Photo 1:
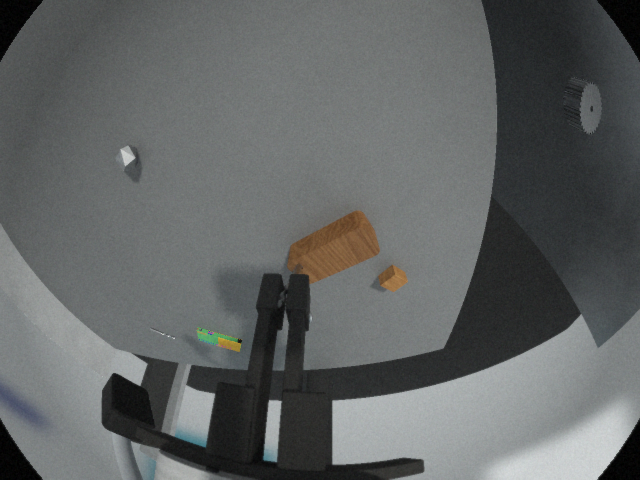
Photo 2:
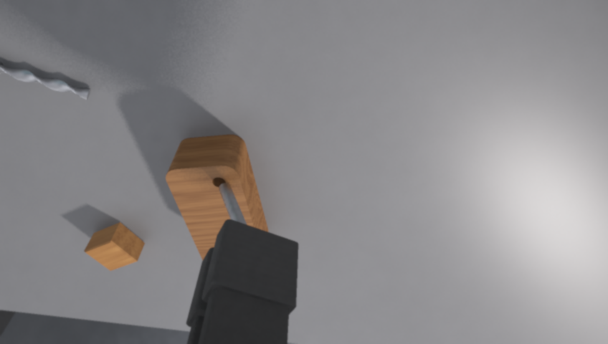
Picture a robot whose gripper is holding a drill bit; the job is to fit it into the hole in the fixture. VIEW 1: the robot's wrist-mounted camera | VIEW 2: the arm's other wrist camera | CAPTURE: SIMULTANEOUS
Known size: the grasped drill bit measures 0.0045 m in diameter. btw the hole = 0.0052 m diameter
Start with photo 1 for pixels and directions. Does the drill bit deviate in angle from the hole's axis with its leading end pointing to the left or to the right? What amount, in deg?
Right, 8°
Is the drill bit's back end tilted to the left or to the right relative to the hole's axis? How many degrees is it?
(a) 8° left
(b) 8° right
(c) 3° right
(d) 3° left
a
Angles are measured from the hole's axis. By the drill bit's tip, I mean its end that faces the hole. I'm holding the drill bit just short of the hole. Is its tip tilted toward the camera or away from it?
Away from the camera.
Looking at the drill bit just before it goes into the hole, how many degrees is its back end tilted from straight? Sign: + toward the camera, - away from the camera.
+25°
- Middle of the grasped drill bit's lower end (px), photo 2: (224, 186)
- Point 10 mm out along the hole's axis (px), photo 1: (298, 278)
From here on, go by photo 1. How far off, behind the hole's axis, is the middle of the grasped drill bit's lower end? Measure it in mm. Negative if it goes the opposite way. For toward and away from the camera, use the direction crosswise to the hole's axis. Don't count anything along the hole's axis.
-2
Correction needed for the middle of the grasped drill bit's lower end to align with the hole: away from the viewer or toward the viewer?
Away
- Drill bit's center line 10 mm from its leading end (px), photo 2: (232, 205)
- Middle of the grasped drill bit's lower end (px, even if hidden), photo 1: (299, 266)
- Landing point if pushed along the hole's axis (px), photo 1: (299, 265)
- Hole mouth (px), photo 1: (299, 267)
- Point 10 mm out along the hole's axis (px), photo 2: (214, 201)
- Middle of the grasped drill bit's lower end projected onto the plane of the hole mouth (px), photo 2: (224, 184)
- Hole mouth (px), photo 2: (219, 182)
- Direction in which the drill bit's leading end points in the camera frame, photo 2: [-0.42, -0.68, 0.61]
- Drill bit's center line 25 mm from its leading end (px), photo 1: (291, 280)
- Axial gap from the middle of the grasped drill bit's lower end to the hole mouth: 1 mm
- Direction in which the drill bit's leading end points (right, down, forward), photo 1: [0.10, -0.24, 0.97]
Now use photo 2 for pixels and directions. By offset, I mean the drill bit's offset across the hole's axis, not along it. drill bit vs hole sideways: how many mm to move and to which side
2 mm, left
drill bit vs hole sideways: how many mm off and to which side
2 mm, right
